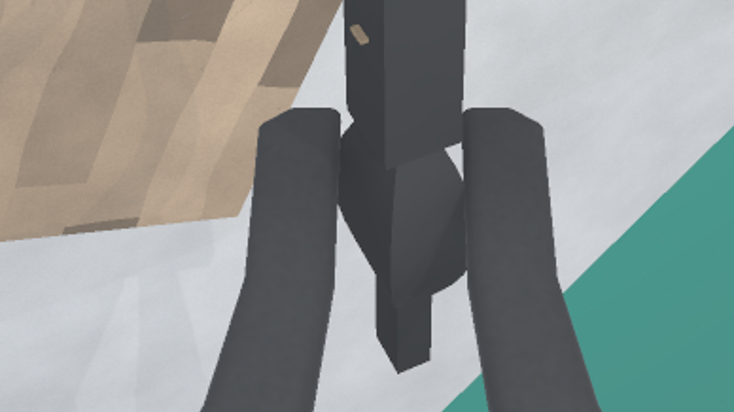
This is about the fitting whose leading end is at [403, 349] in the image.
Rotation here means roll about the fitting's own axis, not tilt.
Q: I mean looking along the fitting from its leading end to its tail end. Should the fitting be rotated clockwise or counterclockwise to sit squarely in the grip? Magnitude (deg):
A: counterclockwise, 26 degrees
